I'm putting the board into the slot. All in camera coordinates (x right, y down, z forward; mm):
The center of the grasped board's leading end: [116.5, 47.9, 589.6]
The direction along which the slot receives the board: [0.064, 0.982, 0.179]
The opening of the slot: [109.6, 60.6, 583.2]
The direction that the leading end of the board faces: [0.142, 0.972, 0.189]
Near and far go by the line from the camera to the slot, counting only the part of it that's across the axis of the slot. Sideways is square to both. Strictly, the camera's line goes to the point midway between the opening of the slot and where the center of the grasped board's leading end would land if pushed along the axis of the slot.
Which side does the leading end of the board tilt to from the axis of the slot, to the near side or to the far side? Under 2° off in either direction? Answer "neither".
neither

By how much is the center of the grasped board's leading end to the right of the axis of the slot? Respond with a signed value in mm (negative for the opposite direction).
6.0

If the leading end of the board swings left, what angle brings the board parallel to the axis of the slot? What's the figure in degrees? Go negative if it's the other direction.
4

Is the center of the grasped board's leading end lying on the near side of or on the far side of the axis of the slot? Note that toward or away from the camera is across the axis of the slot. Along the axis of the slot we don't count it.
far side
